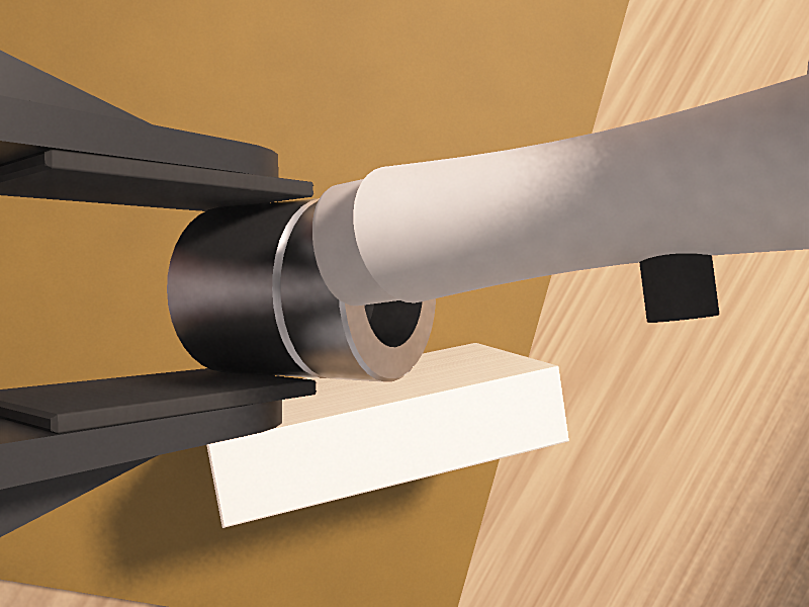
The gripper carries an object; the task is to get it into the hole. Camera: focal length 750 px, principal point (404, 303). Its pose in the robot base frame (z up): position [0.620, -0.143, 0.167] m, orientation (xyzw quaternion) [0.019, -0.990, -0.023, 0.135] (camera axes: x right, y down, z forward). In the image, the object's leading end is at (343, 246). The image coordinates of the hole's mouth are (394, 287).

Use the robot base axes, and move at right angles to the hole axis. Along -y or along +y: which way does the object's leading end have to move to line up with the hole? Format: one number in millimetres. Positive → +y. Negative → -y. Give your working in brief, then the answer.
Move toward the bottom of the picture ≈ 4.3 mm, along [-0.07, 1.00, 0.01]
Move to the far side ≈ 12.1 mm, along [-0.71, -0.04, -0.71]
y: 4.3 × 1.0 + 12.1 × -0.04 = 3.8 mm
Answer: 3.8
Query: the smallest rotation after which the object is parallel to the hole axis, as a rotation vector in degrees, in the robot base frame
[-5, 5, -5]
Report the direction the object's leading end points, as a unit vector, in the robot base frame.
[0.75, 0.18, -0.64]
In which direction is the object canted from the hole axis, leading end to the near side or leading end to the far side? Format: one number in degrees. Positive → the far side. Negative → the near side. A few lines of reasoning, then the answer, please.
If it were straight, the object would be seen about 56° from end-on
It's seen about 61° from end-on
Its back end leans 61 - 56 = 5° to the far side, so its leading end points to the near side
Answer: -5
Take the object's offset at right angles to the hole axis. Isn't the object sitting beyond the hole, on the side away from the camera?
No
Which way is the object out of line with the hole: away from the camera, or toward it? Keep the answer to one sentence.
It is out of line toward the camera.
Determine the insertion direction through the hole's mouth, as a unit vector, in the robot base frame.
[0.70, 0.06, -0.71]
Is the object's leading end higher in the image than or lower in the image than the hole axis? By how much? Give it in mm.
Higher, 4.3 mm
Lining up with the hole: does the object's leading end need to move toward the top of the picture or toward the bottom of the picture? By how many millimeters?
Down, 4.3 mm
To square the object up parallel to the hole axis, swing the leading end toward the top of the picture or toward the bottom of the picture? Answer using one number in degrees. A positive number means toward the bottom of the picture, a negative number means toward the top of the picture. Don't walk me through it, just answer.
-7
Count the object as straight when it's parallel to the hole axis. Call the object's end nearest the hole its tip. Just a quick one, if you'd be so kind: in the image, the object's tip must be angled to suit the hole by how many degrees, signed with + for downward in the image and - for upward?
-7°
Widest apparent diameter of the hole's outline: 119 px
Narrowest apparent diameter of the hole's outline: 60 px
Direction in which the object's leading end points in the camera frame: [-0.90, 0.12, 0.42]
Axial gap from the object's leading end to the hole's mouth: 1.6 mm
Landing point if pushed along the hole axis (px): (329, 247)
